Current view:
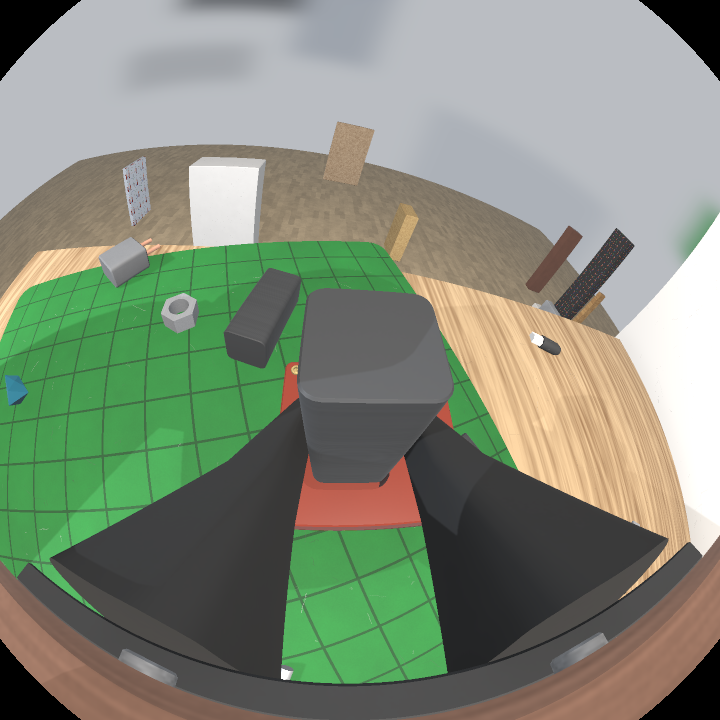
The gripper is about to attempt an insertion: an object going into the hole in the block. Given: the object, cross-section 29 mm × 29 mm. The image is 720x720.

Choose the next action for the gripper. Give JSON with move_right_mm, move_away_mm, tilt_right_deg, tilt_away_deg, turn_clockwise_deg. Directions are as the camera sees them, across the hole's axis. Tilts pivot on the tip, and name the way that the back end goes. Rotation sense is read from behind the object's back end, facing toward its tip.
{"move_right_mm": -2.0, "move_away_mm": 1.0, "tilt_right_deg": 0, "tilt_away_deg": 0, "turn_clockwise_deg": 0}
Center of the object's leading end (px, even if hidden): (348, 448)
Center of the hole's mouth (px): (344, 446)
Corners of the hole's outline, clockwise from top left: (302, 405), (384, 407), (391, 488), (297, 488)
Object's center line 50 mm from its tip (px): (363, 386)
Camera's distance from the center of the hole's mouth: 11.9 cm
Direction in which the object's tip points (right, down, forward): [-0.11, 0.59, 0.80]
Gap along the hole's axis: 1.3 mm
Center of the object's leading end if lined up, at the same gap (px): (344, 445)
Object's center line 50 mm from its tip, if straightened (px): (364, 387)
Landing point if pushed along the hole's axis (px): (348, 449)
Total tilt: 0°
